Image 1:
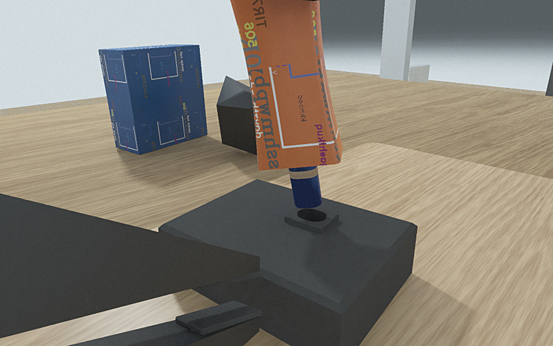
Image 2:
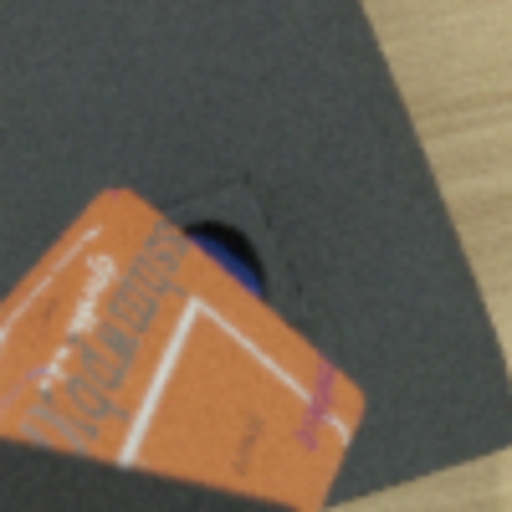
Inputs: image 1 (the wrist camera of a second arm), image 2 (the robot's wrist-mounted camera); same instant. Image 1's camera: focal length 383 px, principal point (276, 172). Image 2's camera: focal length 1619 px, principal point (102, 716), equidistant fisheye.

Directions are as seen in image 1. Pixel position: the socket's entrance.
(311, 214)

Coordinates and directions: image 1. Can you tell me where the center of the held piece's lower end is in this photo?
(308, 203)

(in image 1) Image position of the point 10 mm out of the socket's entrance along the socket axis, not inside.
(312, 191)

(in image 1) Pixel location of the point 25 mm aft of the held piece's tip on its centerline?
(299, 143)

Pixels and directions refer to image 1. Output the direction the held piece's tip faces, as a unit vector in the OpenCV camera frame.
[0.17, 0.92, 0.36]

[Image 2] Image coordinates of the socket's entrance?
(217, 275)

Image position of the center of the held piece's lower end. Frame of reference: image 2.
(209, 282)

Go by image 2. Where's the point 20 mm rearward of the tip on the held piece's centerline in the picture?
(177, 365)

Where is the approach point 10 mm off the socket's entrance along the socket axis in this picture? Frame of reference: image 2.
(216, 319)

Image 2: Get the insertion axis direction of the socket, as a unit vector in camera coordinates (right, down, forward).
[0.07, -0.66, 0.75]

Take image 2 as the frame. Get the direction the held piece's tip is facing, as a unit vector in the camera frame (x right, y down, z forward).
[0.20, -0.60, 0.78]

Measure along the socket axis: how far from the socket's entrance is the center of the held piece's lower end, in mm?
5 mm

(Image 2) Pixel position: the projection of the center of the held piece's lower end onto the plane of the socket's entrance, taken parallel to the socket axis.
(210, 263)

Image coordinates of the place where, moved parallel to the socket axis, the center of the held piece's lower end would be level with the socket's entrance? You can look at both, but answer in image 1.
(308, 214)

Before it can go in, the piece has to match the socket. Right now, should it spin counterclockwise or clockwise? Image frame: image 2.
clockwise

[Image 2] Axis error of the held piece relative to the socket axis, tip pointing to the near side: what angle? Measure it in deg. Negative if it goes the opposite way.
-4

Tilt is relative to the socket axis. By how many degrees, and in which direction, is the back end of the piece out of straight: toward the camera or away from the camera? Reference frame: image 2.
4°, toward the camera

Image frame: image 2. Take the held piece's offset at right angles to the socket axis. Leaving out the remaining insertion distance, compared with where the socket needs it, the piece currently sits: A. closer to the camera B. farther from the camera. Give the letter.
A

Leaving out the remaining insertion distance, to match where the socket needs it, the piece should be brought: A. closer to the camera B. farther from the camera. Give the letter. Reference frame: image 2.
B

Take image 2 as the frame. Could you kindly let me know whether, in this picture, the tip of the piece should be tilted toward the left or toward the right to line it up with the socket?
The tip should be tilted toward the left.
